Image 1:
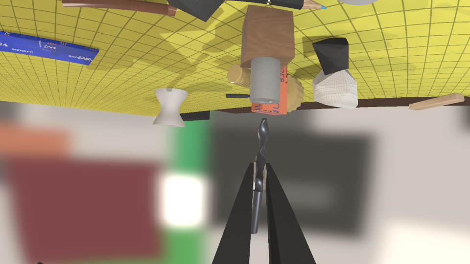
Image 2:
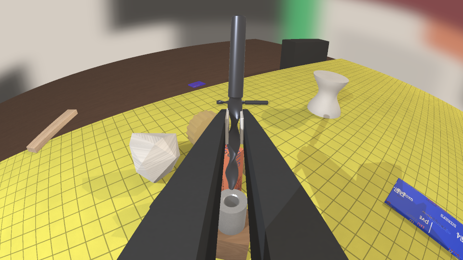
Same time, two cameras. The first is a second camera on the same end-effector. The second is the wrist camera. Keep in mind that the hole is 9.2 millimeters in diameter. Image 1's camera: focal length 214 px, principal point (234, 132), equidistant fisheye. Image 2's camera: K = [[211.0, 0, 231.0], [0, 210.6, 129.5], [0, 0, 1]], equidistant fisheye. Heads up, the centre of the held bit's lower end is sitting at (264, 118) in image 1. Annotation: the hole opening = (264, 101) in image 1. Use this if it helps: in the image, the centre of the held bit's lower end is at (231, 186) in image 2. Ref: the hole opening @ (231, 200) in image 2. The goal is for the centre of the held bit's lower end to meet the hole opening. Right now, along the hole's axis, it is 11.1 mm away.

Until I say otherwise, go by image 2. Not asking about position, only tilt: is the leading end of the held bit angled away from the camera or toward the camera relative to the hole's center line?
Toward
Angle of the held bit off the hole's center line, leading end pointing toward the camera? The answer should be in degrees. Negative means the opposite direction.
+17
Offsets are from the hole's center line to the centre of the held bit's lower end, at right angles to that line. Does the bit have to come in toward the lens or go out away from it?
in
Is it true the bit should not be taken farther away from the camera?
Yes
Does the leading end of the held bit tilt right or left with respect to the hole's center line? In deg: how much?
Left, 1°
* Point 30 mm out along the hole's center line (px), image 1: (262, 148)
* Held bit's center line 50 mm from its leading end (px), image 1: (258, 187)
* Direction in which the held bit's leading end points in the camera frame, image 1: [0.05, -0.97, -0.25]
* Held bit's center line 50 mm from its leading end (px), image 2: (235, 100)
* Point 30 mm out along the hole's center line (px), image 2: (232, 164)
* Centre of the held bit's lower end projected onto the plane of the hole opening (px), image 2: (231, 198)
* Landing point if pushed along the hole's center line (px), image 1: (265, 101)
